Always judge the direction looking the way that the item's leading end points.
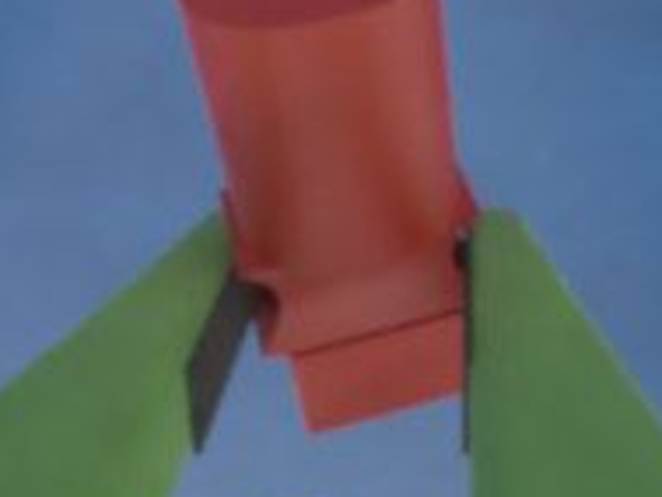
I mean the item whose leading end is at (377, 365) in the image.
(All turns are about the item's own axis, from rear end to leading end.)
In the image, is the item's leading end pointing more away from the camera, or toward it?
away
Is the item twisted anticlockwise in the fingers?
yes
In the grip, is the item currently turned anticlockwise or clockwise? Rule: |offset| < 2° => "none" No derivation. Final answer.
anticlockwise
